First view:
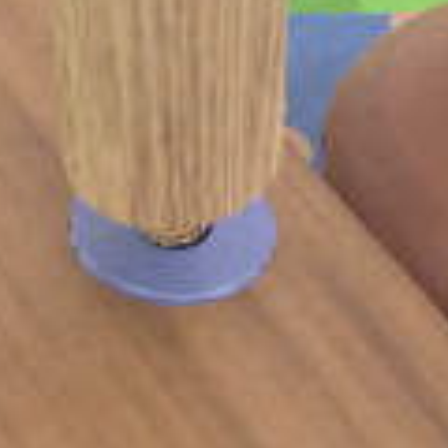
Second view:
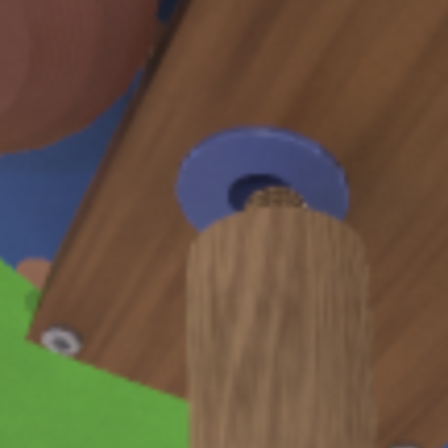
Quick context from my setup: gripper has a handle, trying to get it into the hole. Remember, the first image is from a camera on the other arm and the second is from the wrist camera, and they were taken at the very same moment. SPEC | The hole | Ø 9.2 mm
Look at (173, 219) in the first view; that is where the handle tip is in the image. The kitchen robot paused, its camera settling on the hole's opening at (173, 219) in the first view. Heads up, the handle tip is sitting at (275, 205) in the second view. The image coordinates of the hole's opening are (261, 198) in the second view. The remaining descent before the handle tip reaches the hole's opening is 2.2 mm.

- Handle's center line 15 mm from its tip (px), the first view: (171, 106)
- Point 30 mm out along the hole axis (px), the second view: (234, 377)
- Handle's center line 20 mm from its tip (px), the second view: (279, 330)
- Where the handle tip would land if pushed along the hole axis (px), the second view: (276, 194)
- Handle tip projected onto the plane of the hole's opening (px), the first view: (170, 234)
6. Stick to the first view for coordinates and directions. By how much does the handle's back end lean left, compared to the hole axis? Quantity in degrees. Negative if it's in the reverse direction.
+7
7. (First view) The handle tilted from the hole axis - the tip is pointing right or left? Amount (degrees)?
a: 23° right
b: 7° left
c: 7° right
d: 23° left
c
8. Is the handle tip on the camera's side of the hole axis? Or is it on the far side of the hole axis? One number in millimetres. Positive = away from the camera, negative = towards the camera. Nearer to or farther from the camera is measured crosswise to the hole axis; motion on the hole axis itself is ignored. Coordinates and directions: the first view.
-2
